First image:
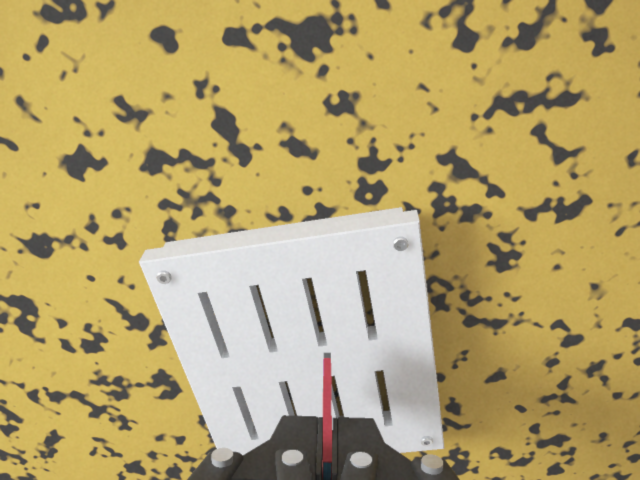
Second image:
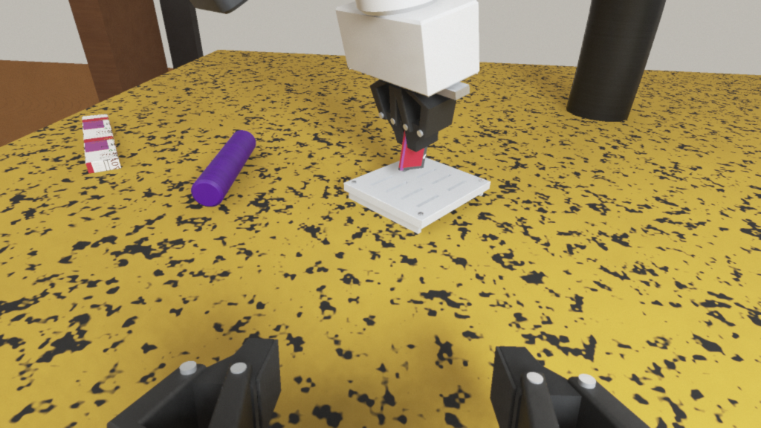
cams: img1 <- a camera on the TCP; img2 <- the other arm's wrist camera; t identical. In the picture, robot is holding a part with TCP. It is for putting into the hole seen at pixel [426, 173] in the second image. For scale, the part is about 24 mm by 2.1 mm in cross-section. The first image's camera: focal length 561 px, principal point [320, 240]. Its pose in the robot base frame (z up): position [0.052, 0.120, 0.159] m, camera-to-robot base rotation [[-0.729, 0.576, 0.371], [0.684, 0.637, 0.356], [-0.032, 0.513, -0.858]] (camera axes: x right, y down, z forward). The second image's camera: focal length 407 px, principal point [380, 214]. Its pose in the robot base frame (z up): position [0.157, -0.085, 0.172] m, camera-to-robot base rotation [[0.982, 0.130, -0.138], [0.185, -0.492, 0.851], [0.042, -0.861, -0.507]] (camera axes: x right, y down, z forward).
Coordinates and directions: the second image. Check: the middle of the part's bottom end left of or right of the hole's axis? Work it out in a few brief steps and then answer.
Leading end at [411, 168], hole at [426, 173]
Gap along the axis ≈ 9.6 mm
Pushed straight in, it lands at [410, 180]
Its miss has a component of 15.6 px left
Scale that way ≈ 1.26 px/mm
Offset = 15.6 / 1.26 = 12.4 mm
Answer: Left
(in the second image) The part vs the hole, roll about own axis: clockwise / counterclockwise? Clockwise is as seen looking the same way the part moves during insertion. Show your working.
Across its leading end, its midline runs from [399, 170] to [422, 167]
Matched to the hole, that would run from [401, 171] to [420, 166]
So it's rolled about 11° clockwise
Answer: Clockwise
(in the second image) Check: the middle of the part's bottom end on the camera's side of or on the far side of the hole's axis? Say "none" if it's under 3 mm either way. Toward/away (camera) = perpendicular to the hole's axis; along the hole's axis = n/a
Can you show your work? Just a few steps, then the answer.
The second image: leading end at [411, 168], hole at [426, 173]
The first image: leading end at [326, 380], hole at [337, 404]
Let g be the gap along the axis, d the offset away from the second image's camera, and s the offset to the right in the second image
s ≈ -12.4 mm
In the second image it looks 2.0 mm out along the axis: 0.91 g + 0.41 d + 0.01 s = 2.0
In the first image it looks -3.0 mm across the axis (right is positive): 0.72 d - 0.69 s = -3.0
Solving: g = 9.6 mm, d = -16.0 mm
Answer: Camera's side
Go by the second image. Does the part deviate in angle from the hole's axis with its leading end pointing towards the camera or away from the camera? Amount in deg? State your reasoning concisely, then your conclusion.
If it were straight, the part would be seen about 66° from end-on
It's seen about 72° from end-on
Its rear end leans 72 - 66 = 6° away from the camera, so its leading end points towards the camera
Answer: 6° towards
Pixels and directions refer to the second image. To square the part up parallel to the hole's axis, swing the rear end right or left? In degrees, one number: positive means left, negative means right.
4
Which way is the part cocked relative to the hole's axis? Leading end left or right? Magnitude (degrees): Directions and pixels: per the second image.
4° left
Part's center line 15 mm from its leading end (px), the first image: [326, 426]
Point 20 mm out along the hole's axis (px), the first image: [336, 458]
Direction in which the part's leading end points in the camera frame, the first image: [0.01, -0.62, 0.79]
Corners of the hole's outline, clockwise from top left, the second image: [415, 176], [434, 168], [436, 169], [418, 178]
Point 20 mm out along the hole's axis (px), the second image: [428, 149]
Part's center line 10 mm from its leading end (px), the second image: [413, 156]
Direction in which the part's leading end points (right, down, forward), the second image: [-0.13, 0.90, 0.42]
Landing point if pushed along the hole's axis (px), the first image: [327, 356]
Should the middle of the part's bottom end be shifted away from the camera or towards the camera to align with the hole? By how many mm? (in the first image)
20.0 mm away
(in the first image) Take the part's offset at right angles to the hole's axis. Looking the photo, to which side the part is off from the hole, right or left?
Left
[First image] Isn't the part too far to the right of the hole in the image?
No
